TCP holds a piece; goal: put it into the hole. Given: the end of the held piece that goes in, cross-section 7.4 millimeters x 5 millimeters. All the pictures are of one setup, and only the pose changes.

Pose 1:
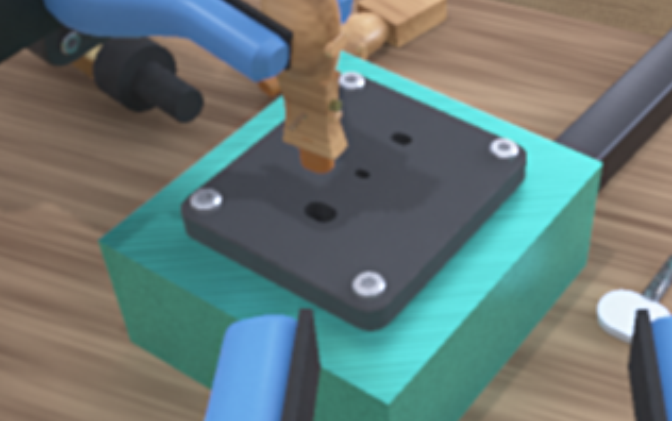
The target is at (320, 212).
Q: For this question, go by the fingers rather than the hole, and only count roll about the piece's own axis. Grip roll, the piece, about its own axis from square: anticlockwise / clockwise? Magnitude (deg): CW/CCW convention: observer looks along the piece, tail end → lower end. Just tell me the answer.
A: 6 deg anticlockwise
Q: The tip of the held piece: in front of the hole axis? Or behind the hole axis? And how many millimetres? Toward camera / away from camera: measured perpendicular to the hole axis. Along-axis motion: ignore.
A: 1.2 mm behind
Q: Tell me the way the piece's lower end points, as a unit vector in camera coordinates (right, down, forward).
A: [-0.02, 0.66, 0.75]

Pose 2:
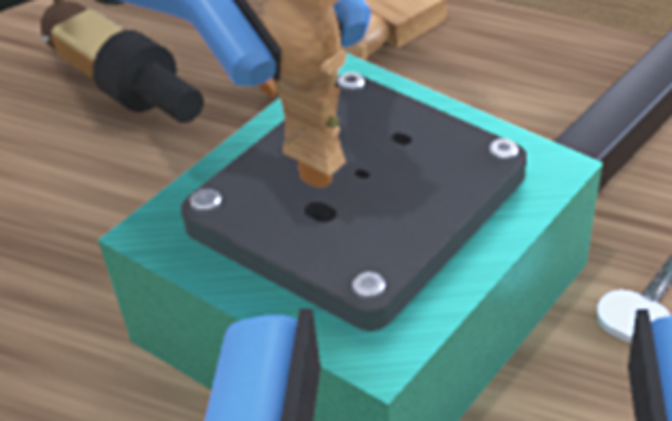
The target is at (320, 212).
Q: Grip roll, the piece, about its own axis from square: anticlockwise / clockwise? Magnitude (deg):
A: 20 deg anticlockwise
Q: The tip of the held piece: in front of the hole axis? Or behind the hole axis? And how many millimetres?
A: 0.1 mm behind
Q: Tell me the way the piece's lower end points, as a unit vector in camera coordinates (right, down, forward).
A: [-0.03, 0.67, 0.74]

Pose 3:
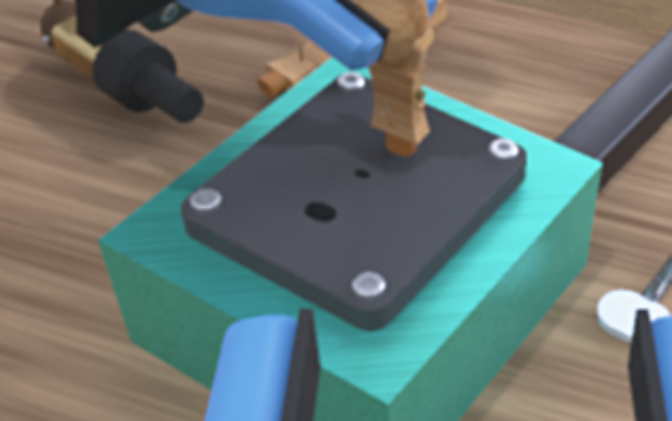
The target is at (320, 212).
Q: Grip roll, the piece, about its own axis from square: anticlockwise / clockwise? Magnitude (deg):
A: 3 deg anticlockwise
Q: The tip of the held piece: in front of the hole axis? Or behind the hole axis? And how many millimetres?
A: 19.8 mm behind
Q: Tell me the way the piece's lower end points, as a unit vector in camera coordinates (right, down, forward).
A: [0.00, 0.65, 0.76]

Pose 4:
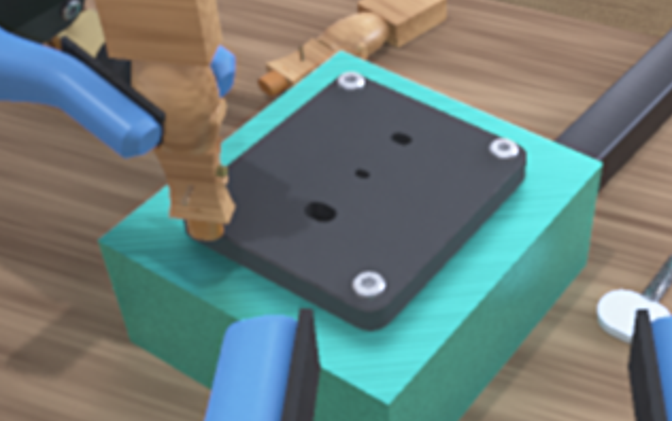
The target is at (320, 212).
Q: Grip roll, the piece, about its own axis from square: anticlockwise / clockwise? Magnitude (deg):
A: 26 deg anticlockwise
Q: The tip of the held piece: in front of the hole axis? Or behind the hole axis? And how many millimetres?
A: 2.7 mm in front
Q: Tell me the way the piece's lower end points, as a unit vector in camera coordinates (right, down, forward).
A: [-0.03, 0.67, 0.74]

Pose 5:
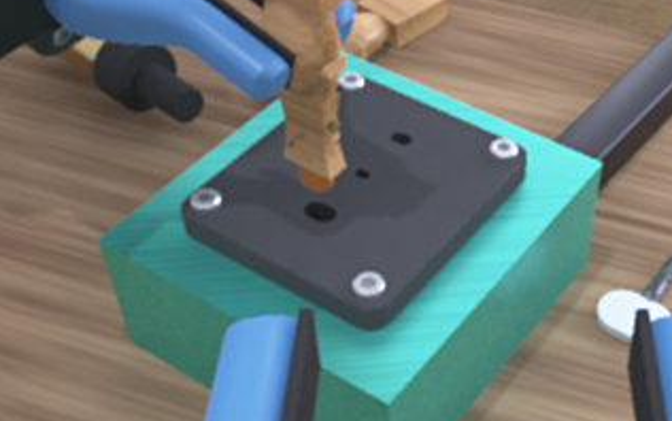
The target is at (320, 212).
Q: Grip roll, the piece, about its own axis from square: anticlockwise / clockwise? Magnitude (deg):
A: 0 deg
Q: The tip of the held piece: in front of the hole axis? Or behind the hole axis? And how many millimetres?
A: 0.0 mm
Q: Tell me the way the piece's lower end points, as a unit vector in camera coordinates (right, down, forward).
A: [-0.03, 0.67, 0.74]

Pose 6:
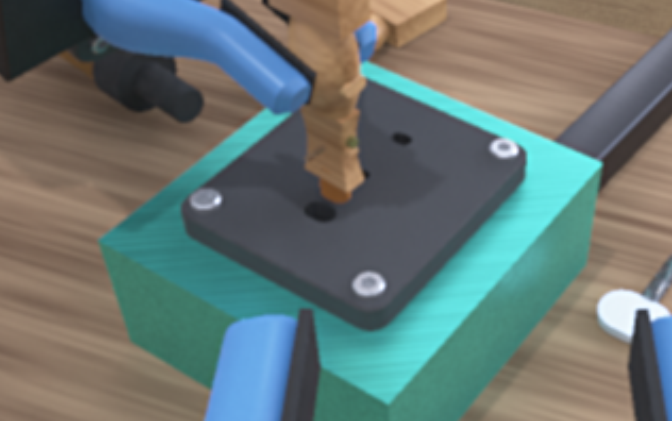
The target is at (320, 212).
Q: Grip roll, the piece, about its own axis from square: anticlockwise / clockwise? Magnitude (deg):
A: 0 deg
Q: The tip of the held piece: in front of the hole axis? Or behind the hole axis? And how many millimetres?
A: 4.2 mm behind
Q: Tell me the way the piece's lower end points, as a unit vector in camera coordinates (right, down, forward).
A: [-0.03, 0.67, 0.74]

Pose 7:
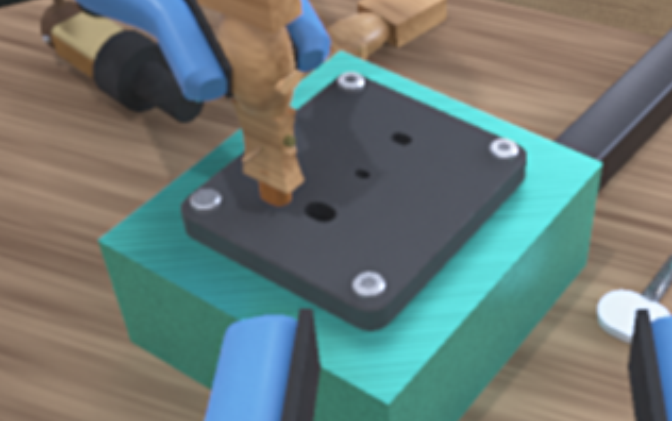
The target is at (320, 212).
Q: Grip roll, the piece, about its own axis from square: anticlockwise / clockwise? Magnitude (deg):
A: 27 deg anticlockwise
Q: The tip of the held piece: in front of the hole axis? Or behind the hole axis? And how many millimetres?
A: 4.0 mm behind
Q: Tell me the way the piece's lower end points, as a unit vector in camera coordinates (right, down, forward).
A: [-0.03, 0.70, 0.72]

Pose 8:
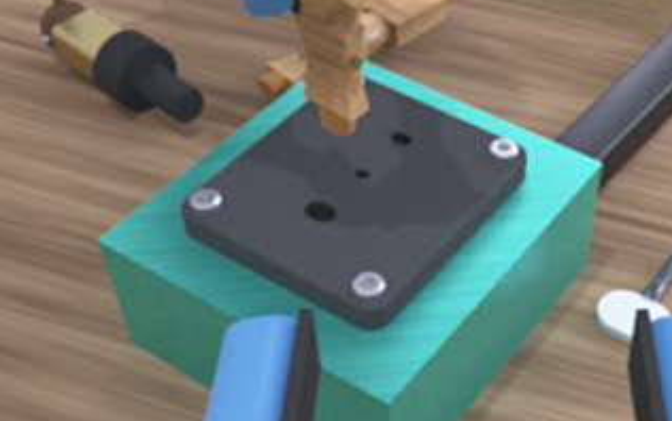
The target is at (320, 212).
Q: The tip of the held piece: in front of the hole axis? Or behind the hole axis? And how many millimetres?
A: 4.7 mm in front
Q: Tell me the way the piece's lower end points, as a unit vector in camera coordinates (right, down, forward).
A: [-0.03, 0.67, 0.74]
